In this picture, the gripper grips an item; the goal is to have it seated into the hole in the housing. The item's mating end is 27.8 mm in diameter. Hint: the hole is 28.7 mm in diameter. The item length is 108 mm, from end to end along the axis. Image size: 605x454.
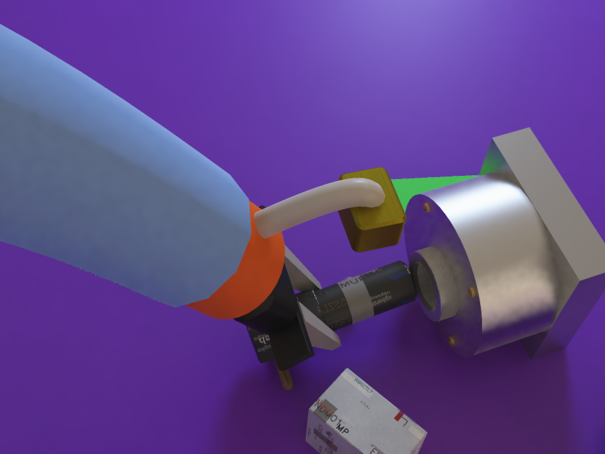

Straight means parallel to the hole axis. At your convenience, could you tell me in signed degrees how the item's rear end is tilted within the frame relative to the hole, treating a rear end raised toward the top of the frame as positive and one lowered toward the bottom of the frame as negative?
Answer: -3°
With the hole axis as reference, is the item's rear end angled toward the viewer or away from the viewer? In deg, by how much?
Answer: 5° away
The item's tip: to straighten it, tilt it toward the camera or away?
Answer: Away, by 5°.
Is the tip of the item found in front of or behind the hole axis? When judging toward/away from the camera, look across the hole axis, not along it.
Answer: behind
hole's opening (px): (424, 286)
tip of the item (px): (409, 279)
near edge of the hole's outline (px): (431, 284)
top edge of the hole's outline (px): (417, 264)
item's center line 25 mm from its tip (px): (373, 292)
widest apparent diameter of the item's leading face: 37 px
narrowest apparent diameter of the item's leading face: 9 px
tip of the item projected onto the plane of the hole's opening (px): (412, 278)
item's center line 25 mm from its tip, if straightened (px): (373, 290)
